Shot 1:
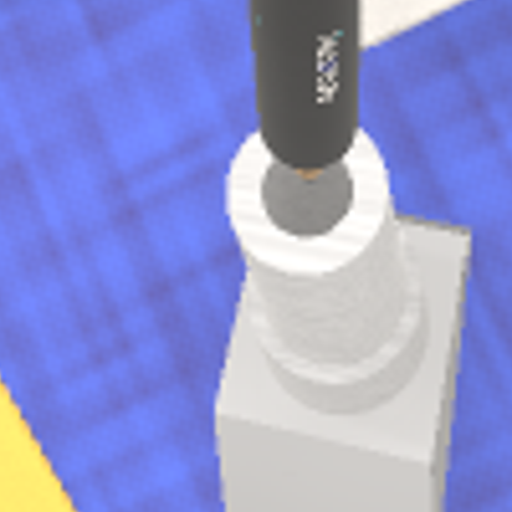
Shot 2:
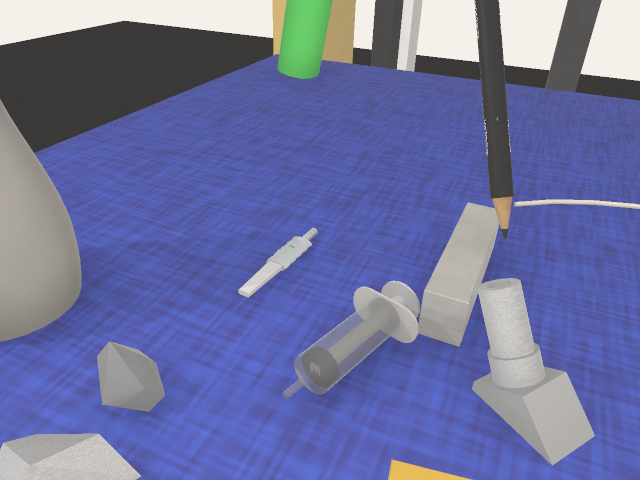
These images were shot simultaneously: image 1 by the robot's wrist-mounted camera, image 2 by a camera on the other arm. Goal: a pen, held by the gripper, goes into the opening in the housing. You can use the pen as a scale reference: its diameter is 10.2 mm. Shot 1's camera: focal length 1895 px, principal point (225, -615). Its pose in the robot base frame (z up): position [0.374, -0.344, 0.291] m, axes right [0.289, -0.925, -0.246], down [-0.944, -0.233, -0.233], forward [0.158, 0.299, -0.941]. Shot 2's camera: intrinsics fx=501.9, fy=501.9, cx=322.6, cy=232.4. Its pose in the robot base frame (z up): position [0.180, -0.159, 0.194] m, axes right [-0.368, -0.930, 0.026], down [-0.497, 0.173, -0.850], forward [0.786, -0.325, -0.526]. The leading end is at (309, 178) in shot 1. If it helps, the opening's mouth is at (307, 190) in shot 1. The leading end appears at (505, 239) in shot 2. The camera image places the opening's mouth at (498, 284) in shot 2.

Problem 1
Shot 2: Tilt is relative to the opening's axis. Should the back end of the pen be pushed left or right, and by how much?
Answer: Left, 7°
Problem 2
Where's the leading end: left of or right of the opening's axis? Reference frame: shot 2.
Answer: Right
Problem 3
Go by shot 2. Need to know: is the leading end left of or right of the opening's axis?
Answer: Right
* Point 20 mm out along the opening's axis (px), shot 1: (287, 120)
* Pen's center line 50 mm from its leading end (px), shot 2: (496, 128)
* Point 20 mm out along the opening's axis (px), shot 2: (489, 242)
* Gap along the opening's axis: 20.6 mm
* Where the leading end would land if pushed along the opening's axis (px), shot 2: (514, 282)
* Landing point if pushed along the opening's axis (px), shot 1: (328, 248)
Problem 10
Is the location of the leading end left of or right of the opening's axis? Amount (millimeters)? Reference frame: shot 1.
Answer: Right, 0.6 mm
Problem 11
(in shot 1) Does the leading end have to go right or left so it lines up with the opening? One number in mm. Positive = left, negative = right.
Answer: 0.6
